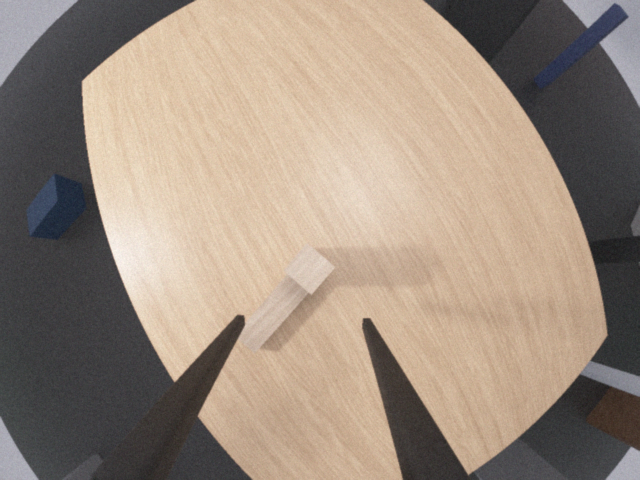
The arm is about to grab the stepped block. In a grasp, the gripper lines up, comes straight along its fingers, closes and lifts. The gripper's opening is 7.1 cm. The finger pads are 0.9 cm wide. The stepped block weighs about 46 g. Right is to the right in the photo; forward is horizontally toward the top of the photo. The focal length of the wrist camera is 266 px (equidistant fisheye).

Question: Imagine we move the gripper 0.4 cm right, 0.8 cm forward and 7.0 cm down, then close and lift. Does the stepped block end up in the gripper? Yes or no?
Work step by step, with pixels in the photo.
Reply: Open fingertips: [271, 293] and [353, 294]
Their height above the table: 2.3 cm
Way in: clear.
Between the pads: nothing. They close 0.2 cm to the side of it.
Answer: No

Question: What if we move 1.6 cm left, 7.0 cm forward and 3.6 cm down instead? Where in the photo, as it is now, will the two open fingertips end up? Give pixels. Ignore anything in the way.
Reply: [238, 215] and [333, 216]

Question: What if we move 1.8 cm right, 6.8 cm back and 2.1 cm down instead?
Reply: [281, 402] and [378, 401]

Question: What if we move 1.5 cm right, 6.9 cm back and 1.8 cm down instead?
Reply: [277, 404] and [375, 404]

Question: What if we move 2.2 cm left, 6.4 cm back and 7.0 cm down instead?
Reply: [245, 369] and [323, 373]

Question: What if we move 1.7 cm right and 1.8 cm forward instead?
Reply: [271, 291] and [389, 292]

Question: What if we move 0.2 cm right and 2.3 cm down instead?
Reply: [256, 313] and [359, 315]

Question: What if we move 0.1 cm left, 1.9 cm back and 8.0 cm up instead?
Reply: [186, 412] and [392, 425]

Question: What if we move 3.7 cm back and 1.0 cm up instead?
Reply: [243, 381] and [362, 385]
